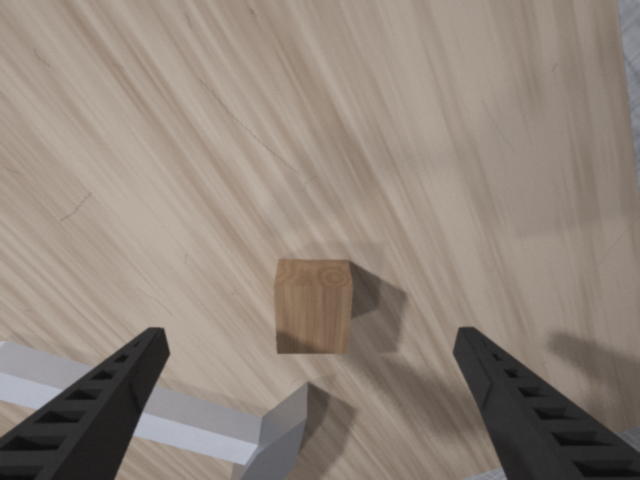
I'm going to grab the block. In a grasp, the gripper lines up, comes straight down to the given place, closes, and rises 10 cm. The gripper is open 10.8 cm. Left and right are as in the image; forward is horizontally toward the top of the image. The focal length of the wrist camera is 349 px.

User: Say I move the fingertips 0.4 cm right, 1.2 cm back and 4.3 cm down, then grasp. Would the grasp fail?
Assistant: No.
